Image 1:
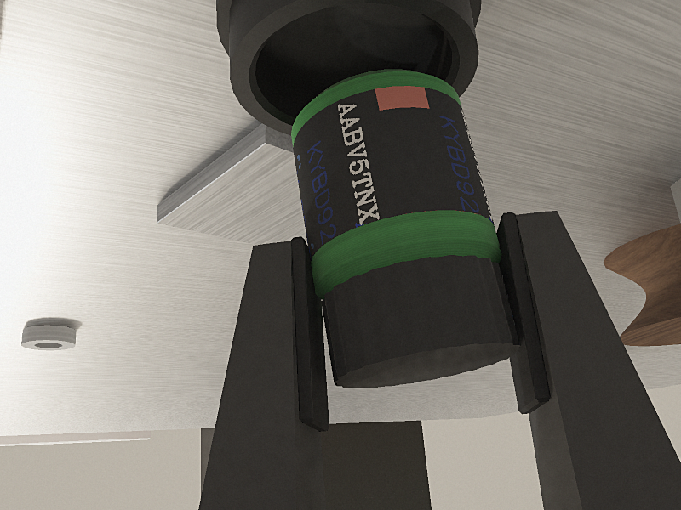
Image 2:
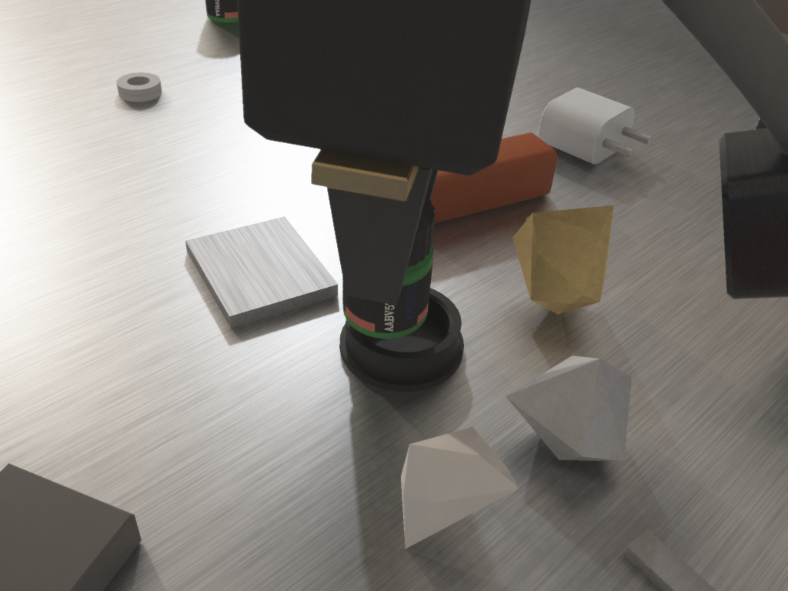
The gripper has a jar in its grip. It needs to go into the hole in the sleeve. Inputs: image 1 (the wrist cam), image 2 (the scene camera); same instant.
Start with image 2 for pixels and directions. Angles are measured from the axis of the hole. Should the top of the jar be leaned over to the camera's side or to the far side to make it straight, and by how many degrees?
To the far side, 4.9 degrees.
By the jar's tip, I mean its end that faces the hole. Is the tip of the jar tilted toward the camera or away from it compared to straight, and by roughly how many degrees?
Away from the camera, 4.9°
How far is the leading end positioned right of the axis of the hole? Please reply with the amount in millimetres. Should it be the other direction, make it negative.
-6
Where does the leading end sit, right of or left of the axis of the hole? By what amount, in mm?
Left, 6 mm
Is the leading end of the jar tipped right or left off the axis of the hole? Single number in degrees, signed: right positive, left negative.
0.4
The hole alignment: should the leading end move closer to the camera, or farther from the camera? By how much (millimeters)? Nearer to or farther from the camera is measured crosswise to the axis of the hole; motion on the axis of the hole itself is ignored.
Farther, 1 mm
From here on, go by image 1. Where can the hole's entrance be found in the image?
(354, 79)
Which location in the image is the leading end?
(373, 116)
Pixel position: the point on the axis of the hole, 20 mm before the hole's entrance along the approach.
(365, 191)
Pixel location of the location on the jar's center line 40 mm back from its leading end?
(422, 348)
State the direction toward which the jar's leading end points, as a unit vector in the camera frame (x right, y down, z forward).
[-0.16, -0.92, 0.35]
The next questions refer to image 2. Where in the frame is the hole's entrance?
(403, 318)
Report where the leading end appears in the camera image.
(385, 311)
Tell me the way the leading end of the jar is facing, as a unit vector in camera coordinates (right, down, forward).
[-0.04, 0.72, 0.69]
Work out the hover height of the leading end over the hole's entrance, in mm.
4 mm
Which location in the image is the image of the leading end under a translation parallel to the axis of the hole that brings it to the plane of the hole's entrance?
(384, 319)
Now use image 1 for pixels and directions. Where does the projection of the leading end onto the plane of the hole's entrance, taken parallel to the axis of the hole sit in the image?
(371, 98)
